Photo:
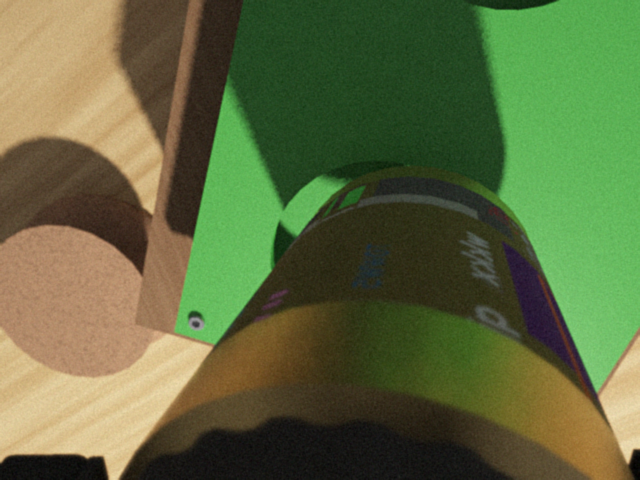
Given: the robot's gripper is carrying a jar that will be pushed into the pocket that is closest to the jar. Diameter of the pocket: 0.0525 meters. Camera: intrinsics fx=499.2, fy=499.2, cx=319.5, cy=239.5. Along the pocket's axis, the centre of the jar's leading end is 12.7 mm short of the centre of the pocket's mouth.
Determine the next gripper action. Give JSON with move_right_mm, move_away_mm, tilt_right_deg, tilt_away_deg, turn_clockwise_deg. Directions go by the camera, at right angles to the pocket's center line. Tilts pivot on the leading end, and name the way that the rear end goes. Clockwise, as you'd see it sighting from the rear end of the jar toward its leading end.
{"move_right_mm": -8.0, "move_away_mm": 2.1, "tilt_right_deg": 8, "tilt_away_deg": 2, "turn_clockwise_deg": 0}
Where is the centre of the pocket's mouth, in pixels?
[375, 265]
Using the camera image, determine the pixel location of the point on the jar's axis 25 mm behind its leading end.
[403, 338]
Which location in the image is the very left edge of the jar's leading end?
[310, 281]
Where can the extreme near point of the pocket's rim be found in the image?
[362, 161]
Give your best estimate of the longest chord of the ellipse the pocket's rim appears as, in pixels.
214
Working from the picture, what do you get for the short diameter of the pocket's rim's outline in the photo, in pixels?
193
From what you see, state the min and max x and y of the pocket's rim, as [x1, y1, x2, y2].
[271, 161, 484, 354]
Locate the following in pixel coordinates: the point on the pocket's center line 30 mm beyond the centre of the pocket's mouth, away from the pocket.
[377, 331]
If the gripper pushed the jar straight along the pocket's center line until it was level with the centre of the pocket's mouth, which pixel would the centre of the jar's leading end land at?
[407, 254]
